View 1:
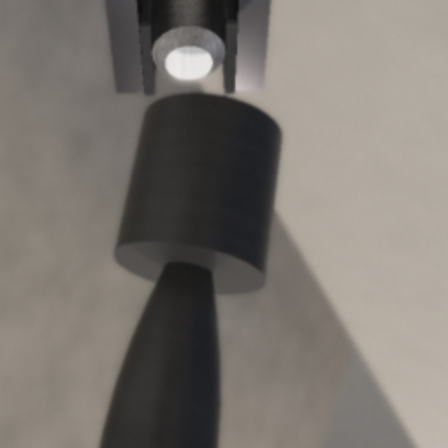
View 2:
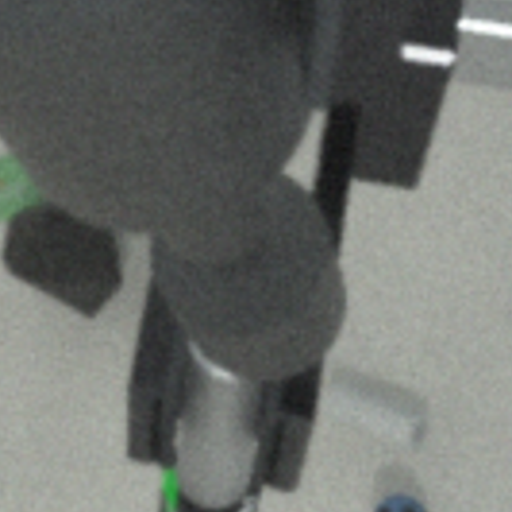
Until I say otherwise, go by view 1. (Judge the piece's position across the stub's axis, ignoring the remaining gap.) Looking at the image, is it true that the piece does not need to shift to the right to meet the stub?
Yes

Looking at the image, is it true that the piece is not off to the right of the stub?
No

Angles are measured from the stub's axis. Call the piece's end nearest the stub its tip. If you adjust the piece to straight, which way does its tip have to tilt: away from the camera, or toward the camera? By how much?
Away from the camera, 13 degrees

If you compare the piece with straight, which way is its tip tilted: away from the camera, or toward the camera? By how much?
Toward the camera, 13 degrees

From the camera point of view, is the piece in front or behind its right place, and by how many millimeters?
Behind, 1.3 mm

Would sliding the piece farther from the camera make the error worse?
Yes

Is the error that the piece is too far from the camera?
Yes

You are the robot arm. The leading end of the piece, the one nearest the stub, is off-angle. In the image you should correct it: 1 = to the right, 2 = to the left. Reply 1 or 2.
2
